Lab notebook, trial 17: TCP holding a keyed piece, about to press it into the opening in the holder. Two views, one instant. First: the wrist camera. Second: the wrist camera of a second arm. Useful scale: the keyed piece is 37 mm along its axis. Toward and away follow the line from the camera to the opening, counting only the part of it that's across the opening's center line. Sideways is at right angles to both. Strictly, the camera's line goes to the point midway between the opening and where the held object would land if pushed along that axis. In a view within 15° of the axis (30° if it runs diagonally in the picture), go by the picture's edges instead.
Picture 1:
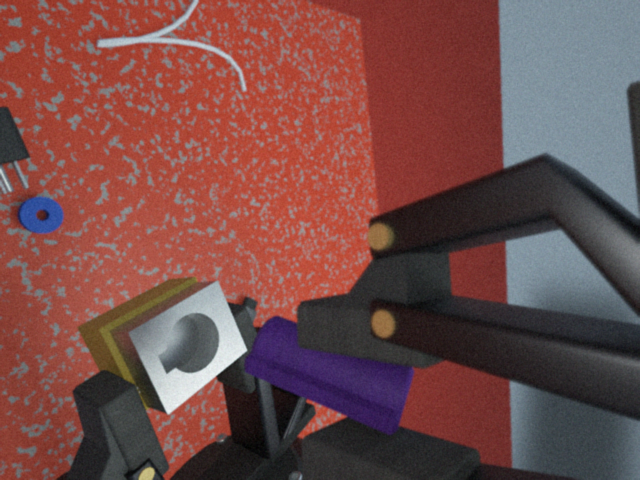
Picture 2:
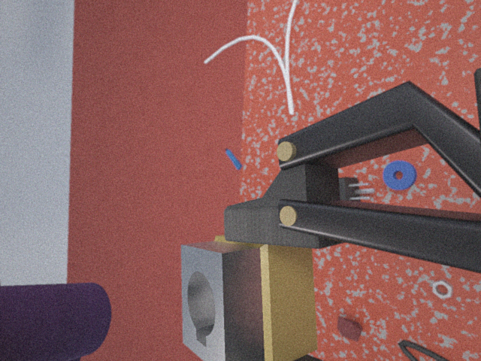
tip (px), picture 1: (263, 342)
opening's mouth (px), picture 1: (194, 342)
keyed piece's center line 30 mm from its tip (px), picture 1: (377, 388)
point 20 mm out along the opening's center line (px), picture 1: (236, 346)
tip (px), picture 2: (90, 317)
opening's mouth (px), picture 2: (200, 302)
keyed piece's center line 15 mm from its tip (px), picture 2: (20, 327)
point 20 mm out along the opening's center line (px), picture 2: (126, 320)
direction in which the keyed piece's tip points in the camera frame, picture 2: [0.43, 0.27, 0.86]
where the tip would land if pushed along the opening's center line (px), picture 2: (199, 293)
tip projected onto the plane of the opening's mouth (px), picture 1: (201, 337)
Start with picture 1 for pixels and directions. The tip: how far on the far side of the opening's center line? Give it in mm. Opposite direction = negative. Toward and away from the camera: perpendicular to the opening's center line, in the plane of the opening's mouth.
2.1
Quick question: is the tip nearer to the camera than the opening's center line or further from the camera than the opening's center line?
further
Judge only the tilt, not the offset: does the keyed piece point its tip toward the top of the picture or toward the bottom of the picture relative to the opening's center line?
up
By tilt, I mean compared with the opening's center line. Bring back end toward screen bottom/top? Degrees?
Toward screen top, 15°
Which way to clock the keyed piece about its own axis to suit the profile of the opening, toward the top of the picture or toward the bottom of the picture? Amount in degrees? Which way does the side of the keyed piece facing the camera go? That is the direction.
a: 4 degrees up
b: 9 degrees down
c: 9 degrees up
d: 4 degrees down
b
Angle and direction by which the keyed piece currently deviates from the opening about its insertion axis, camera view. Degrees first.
9° clockwise
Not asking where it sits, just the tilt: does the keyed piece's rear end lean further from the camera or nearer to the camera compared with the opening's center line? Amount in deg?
further, 28 degrees
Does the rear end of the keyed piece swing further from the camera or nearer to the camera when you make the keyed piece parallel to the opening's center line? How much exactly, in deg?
nearer, 28 degrees
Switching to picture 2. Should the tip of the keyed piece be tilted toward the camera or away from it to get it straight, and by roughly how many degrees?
Toward the camera, 32°
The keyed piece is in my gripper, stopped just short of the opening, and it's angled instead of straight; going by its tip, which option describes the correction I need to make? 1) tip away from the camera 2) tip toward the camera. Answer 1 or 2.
2
